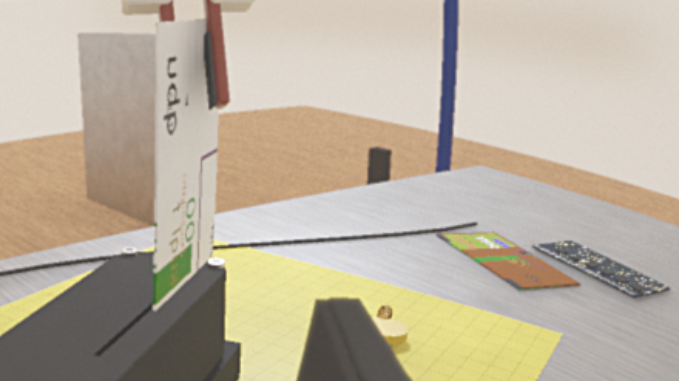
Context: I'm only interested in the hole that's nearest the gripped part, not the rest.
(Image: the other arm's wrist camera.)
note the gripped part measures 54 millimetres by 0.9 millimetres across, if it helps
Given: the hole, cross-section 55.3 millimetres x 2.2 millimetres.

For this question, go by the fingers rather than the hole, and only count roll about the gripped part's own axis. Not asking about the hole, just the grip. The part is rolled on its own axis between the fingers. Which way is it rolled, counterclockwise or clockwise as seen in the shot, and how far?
Clockwise, 30°

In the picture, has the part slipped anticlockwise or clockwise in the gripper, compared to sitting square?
clockwise

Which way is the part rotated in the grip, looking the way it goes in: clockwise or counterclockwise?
clockwise

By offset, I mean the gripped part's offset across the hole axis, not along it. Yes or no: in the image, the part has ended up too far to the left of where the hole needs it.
No

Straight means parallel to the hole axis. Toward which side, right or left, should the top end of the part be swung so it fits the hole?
left

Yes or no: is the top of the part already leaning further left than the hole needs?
no

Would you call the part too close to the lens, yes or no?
No

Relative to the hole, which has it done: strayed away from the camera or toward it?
away

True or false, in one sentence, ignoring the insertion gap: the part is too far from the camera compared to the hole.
True, it is too far from the camera.
